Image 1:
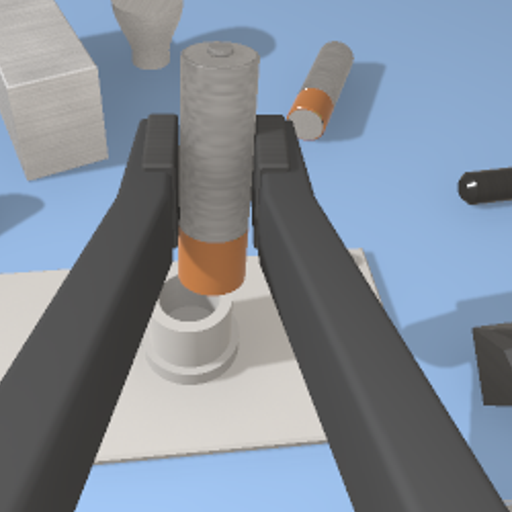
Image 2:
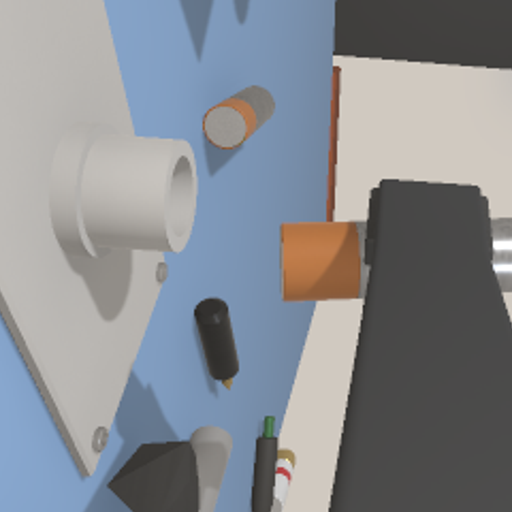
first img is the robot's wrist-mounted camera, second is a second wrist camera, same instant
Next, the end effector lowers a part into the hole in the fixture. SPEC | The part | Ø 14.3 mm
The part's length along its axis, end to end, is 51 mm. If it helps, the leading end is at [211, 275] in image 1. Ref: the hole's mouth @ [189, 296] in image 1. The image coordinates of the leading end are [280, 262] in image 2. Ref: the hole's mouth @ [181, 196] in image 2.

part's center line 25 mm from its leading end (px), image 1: [215, 173]
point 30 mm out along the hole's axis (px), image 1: [186, 206]
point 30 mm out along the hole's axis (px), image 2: [344, 208]
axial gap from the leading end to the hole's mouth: 19.6 mm
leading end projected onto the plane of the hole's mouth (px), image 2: [170, 255]
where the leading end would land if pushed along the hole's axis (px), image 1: [211, 331]
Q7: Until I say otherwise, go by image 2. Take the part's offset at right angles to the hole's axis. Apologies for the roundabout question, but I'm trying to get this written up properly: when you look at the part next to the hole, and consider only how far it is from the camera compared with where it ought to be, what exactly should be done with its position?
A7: Move it farther from the camera
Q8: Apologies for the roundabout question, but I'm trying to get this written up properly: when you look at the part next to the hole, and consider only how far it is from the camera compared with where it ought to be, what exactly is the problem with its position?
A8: It's too close to the camera
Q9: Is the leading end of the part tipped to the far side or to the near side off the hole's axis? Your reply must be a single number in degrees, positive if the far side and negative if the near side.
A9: -9.6
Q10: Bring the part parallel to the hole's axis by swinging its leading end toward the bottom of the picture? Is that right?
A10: no
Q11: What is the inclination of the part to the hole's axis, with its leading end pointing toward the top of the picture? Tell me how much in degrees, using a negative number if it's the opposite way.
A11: -5.4
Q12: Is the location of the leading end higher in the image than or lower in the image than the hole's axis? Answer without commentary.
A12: lower
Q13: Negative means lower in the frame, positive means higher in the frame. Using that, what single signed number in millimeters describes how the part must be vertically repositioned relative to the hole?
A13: +10.8 mm
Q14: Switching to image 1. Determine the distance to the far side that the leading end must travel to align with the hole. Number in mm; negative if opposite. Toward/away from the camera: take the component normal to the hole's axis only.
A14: +10.5
